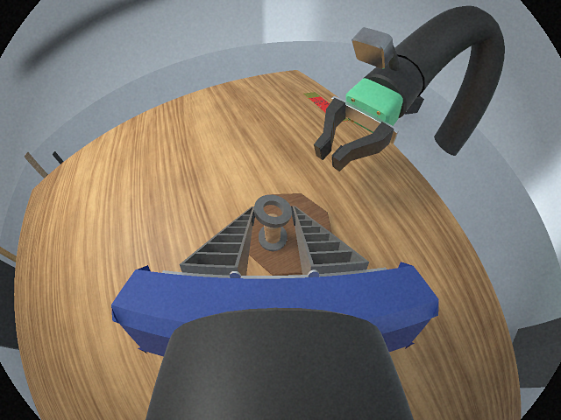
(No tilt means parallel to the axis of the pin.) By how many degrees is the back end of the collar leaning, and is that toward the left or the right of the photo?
12.1°, toward the right.
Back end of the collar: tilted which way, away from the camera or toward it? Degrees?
Away from the camera, 10.2°
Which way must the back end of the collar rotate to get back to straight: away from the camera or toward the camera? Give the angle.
Toward the camera, 10.2°
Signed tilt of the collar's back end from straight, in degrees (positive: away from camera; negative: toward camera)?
+10.2°
